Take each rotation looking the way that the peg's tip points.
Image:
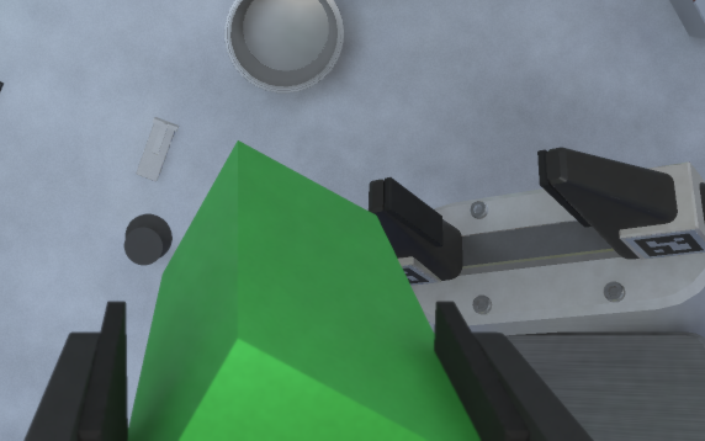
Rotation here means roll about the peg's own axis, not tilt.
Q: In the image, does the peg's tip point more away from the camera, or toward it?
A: away

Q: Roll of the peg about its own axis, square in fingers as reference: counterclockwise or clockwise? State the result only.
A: clockwise
